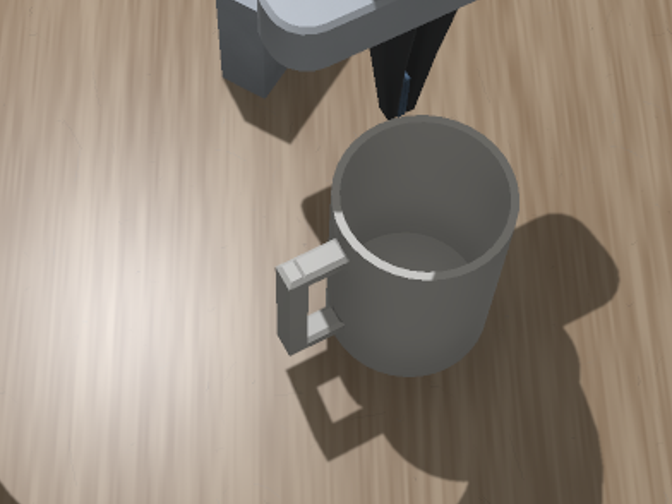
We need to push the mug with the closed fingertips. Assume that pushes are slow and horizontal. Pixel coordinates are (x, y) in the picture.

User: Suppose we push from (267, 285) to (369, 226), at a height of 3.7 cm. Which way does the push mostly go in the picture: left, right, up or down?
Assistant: right

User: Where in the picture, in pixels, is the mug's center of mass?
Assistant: (401, 264)

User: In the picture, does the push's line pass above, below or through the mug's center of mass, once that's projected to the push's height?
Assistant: Above it

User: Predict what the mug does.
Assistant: It slides, and turns clockwise by about 30° (seen from above).
